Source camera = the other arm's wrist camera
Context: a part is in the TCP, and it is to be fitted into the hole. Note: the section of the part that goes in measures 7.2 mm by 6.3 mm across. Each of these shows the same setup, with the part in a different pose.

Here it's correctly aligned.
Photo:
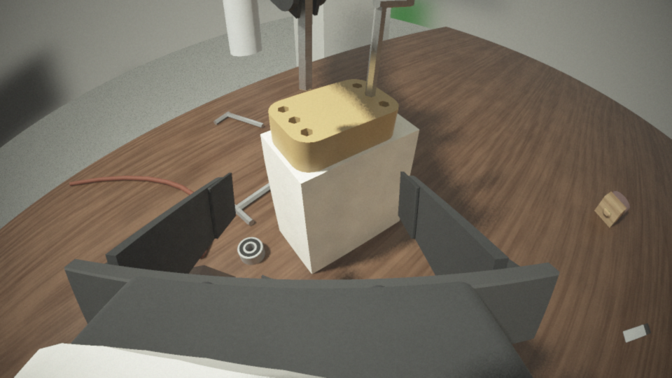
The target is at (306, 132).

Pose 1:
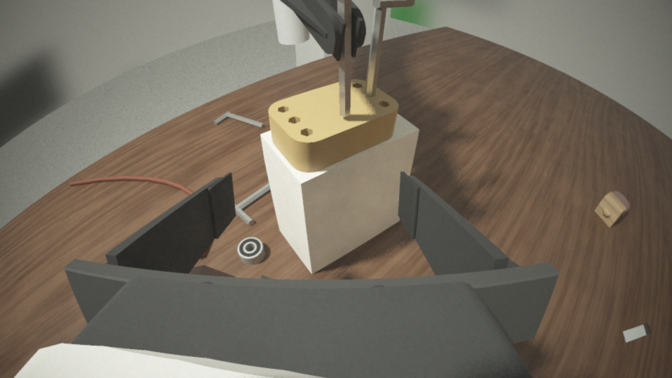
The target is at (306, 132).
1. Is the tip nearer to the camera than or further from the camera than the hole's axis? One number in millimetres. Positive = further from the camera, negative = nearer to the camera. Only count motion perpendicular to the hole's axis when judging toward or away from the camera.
14.5
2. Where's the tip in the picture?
(344, 113)
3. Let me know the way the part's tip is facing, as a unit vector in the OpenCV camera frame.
[0.02, 0.61, 0.79]

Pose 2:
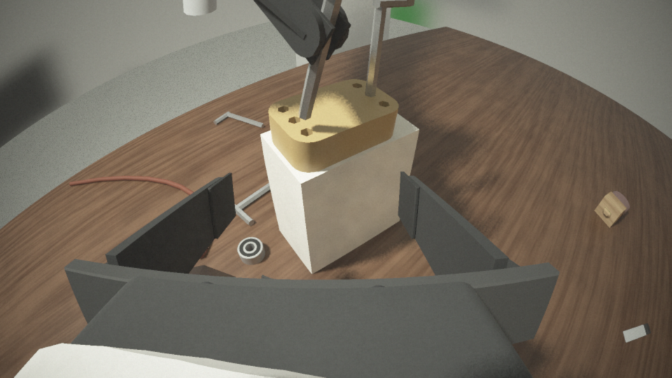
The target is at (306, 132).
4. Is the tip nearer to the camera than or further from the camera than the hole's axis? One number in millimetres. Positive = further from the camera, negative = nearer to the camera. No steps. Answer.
2.6
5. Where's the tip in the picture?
(304, 116)
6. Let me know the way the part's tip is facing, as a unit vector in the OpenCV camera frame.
[-0.23, 0.51, 0.83]

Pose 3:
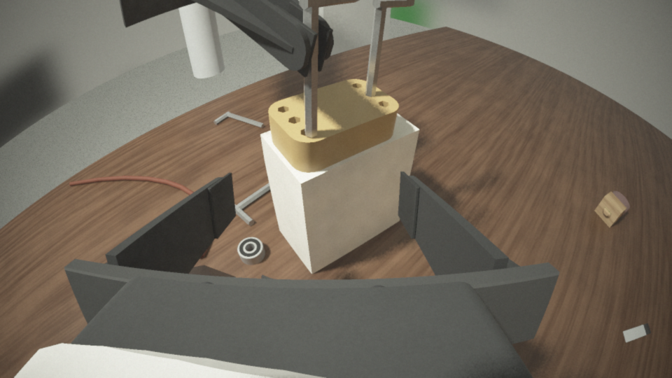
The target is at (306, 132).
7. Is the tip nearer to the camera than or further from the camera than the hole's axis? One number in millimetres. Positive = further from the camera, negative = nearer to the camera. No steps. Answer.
-2.7
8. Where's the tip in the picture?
(311, 134)
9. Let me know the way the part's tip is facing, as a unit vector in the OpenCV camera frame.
[-0.04, 0.67, 0.74]
